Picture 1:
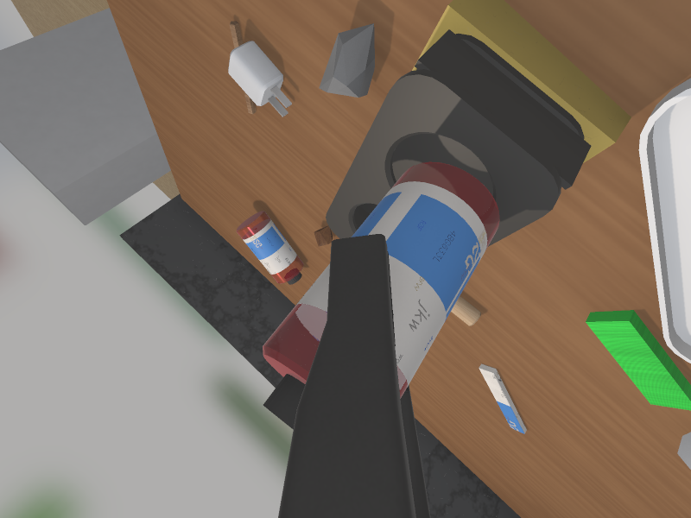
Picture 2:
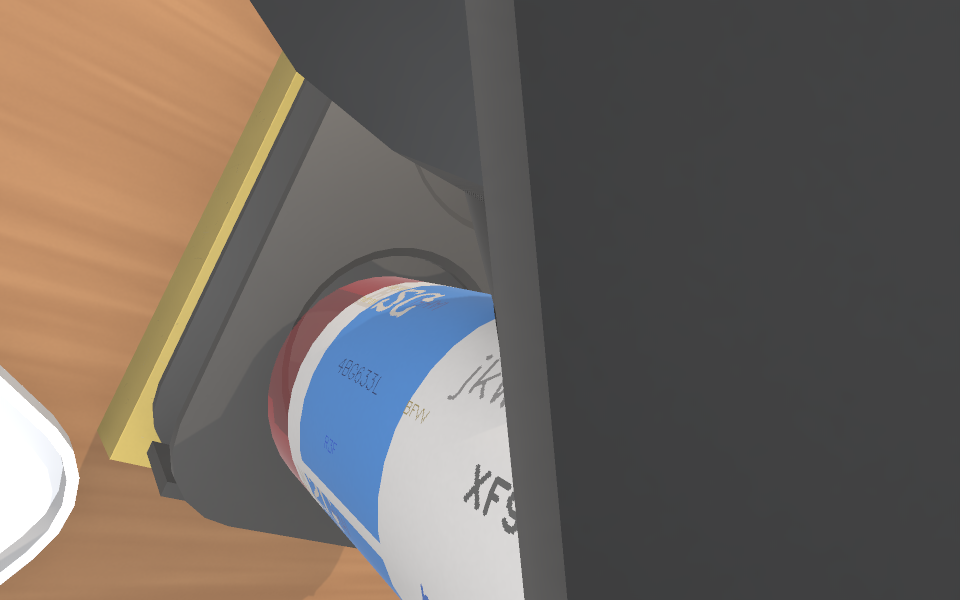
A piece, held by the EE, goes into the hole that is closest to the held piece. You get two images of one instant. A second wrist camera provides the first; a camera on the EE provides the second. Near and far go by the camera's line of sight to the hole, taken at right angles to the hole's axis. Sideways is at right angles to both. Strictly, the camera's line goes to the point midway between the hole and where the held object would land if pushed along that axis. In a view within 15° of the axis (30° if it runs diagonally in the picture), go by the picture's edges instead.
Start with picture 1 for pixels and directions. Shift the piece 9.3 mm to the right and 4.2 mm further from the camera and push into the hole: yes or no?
No. That move goes the wrong way. Shift the piece 9.3 mm to the left and 4.2 mm further from the camera. Then guide it straight in.
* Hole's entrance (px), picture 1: [435, 185]
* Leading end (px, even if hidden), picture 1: [447, 204]
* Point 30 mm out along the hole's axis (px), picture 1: [404, 228]
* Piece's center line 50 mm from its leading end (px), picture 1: [390, 286]
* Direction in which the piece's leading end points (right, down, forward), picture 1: [0.57, -0.71, 0.42]
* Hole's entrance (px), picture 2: [402, 367]
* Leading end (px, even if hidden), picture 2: [380, 387]
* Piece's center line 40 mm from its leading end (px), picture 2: [486, 446]
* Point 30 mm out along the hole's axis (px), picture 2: [472, 399]
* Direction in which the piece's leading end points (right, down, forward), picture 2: [-0.56, -0.12, 0.82]
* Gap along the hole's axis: 9.4 mm
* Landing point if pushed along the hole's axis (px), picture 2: [362, 377]
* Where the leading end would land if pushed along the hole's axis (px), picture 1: [456, 191]
